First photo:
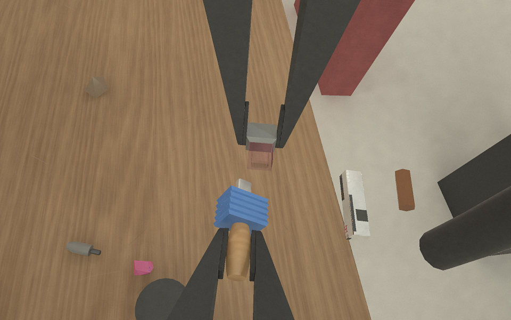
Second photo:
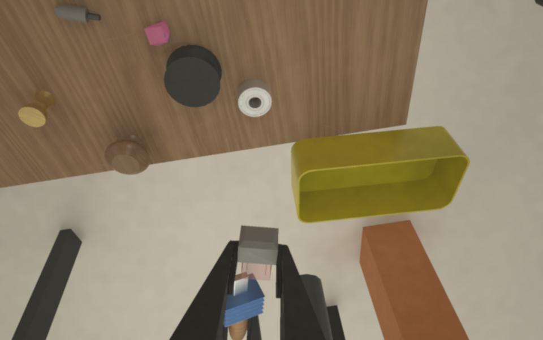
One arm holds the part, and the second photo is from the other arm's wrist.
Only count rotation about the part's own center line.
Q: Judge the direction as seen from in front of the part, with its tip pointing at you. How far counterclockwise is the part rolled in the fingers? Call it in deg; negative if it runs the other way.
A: 27

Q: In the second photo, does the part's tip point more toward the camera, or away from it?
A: Toward

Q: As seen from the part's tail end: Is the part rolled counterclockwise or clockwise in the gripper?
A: Clockwise

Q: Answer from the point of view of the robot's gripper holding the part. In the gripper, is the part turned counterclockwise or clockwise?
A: Clockwise
